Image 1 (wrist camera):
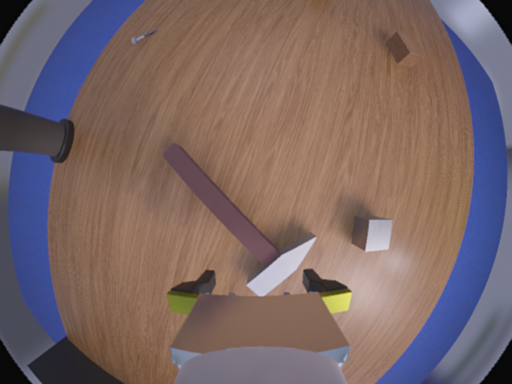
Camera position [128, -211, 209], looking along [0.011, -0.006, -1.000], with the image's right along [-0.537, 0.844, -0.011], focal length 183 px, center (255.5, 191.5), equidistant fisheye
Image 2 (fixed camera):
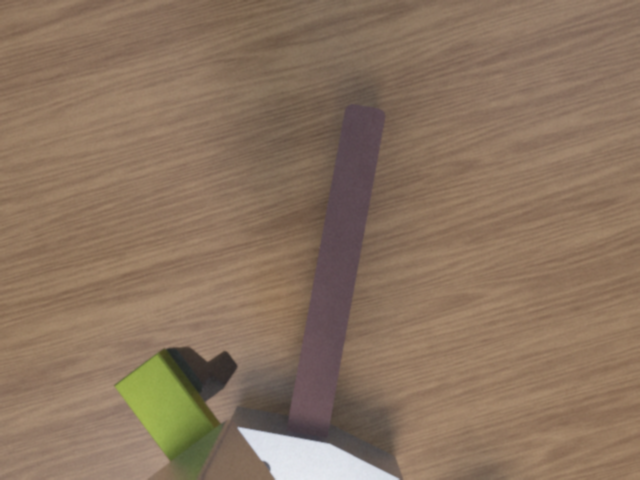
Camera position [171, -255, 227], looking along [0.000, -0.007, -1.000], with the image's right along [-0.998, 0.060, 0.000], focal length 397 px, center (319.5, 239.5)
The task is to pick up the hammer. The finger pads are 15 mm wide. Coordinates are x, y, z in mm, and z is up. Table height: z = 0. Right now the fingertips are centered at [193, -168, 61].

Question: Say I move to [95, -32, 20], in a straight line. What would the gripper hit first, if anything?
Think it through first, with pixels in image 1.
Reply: Path of the gripper's tip: [259, 278] to [388, 243]
Height above the table: 61 mm to 20 mm
After 106 mm, a finger hits the solid steel cube at [380, 245].
Answer: The solid steel cube

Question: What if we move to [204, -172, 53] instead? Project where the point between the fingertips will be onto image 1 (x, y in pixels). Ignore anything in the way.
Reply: [249, 281]

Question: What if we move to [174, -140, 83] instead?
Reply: [303, 288]

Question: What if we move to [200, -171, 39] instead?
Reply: [252, 272]

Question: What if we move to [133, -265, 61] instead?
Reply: [201, 160]

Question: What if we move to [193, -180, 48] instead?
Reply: [248, 266]

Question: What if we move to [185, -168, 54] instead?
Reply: [264, 268]

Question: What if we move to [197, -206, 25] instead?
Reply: [226, 247]

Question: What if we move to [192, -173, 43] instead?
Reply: [255, 267]
